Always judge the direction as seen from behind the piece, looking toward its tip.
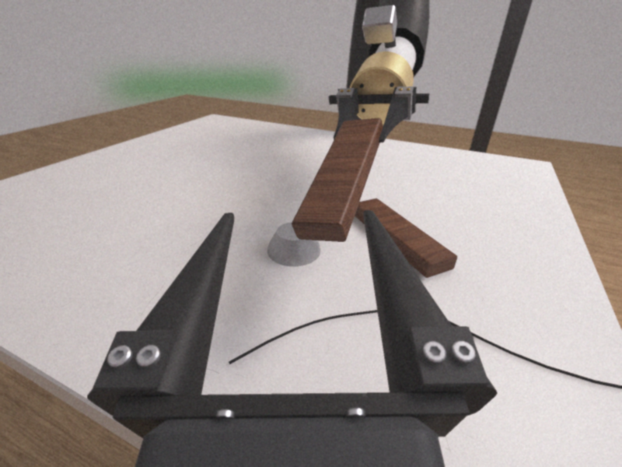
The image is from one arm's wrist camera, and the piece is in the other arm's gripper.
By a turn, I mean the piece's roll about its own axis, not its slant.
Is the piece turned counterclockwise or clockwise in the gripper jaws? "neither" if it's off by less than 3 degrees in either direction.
clockwise
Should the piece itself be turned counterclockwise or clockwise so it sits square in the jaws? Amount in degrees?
5.8 degrees counterclockwise
